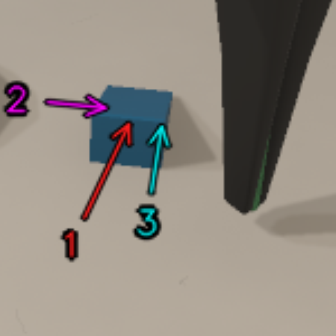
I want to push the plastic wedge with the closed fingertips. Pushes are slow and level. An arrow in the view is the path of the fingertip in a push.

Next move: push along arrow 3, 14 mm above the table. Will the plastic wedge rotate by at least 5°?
Yes
